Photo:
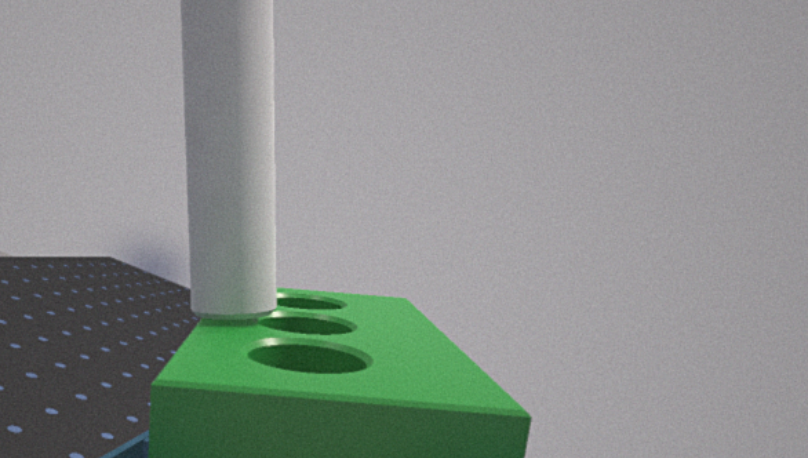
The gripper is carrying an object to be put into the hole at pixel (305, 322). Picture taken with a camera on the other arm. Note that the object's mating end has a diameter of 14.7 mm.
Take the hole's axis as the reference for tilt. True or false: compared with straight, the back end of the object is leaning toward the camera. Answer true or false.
false
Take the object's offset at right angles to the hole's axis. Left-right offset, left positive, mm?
12.5 mm
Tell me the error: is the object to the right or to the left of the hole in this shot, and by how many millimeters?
To the left, 12.5 millimeters
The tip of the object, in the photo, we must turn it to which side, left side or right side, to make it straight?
left
